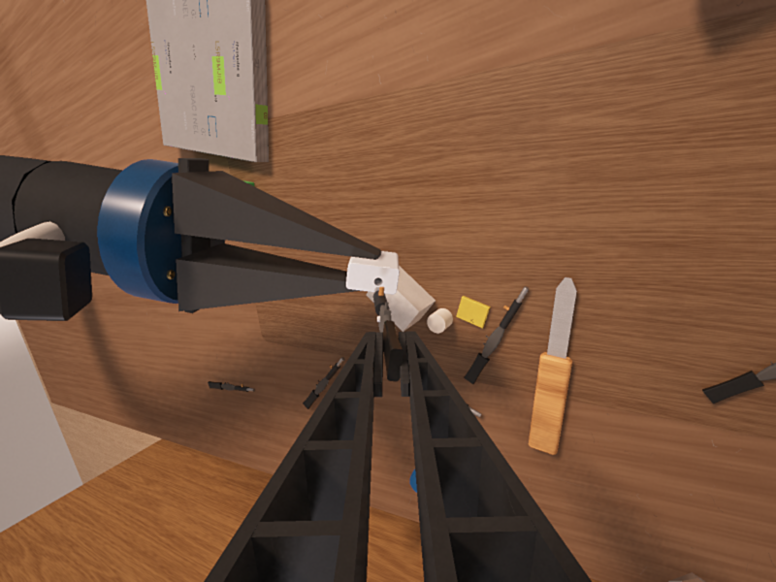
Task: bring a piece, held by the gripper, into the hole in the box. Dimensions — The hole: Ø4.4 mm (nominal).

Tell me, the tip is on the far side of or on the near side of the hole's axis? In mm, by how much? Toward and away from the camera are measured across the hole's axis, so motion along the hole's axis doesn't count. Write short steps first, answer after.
Tip at (378, 290), hole at (378, 281)
Gap along the axis ≈ 3.8 mm
Pushed straight in, it lands at (378, 288)
Its miss has a component of 6.3 px to the far side
Scale that way ≈ 1.88 px/mm
Offset = 6.3 / 1.88 = 3.4 mm
So: Far side, 3.4 mm
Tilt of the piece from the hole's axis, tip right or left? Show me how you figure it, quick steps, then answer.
Tip at (378, 290)
50 mm back along its center line: (384, 320)
If it were straight, that would be at (375, 333)
The difference has a component of 8.6 px right
At about 2.62 px/mm, that's 8.6 / 2.62 = 3.3 mm
Its back end leans asin(3.3 / 50) = 4° that way, so its tip points left
So: Left
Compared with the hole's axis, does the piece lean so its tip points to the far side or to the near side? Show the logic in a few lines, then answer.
If it were straight, the piece would be seen about 19° from end-on
It's seen about 13° from end-on
Its back end leans 19 - 13 = 6° to the near side, so its tip points to the far side
So: Far side
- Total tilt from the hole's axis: 7°
